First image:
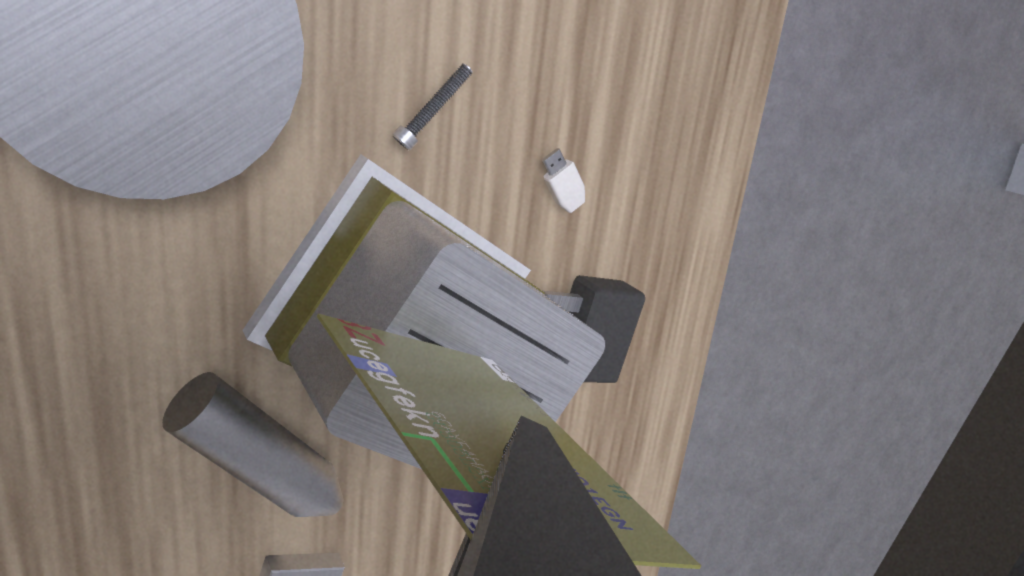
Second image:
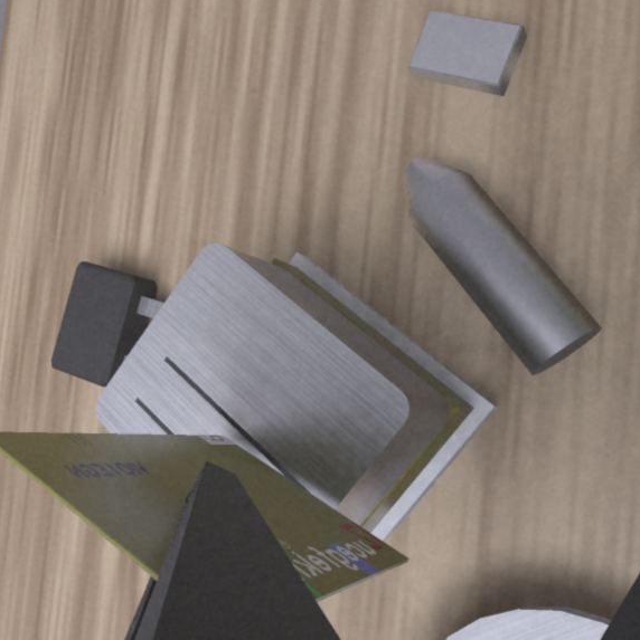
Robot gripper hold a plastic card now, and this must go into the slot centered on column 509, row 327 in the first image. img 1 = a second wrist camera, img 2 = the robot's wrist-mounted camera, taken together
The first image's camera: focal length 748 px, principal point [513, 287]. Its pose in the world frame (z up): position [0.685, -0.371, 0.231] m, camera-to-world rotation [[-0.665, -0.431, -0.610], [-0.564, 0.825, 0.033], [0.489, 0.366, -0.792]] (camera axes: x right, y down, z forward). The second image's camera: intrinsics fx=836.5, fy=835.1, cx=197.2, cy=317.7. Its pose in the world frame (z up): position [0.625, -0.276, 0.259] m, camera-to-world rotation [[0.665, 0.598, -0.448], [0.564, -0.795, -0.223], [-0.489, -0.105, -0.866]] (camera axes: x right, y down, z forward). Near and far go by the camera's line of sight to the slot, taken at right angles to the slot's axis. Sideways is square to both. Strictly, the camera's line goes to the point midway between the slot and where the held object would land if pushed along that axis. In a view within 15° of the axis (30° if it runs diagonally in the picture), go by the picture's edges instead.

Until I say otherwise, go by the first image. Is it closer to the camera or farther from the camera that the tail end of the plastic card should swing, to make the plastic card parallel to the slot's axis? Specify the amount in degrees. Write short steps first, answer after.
If it were straight, the plastic card would be seen about 35° from end-on
It's seen about 36° from end-on
Its tail end leans 36 - 35 = 1° farther from the camera, so its tip points closer to the camera
Answer: closer, 1°
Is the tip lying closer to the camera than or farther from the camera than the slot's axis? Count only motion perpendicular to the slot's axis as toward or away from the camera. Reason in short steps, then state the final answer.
The first image: tip at [411, 339], slot at [509, 327]
The second image: tip at [309, 494], slot at [202, 466]
Let g be the gap along the axis, d the offset away from the first image's camera, and s the offset downward in the first image
s ≈ 20.7 mm
In the first image it looks -17.4 mm out along the axis: 0.63 g + 0.77 d - 0.06 s = -17.4
In the second image it looks 9.1 mm across the axis (down is positive): -0.85 d - 0.52 s = 9.1
Solving: g = 2.9 mm, d = -23.4 mm
Answer: closer
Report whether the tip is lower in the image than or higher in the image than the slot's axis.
lower
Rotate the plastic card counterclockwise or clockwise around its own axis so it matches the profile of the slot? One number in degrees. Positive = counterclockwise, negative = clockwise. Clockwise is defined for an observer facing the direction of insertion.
-11
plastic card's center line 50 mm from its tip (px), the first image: [504, 445]
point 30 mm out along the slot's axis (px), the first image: [566, 375]
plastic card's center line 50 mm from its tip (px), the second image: [208, 508]
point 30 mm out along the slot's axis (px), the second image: [139, 472]
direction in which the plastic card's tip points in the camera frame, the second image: [0.49, 0.13, 0.86]
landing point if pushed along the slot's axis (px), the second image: [313, 493]
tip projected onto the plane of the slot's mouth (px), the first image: [407, 335]
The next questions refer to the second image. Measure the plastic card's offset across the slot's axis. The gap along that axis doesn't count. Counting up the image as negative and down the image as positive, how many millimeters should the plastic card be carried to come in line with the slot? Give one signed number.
-10.5 mm
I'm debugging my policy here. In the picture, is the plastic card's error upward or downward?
Downward
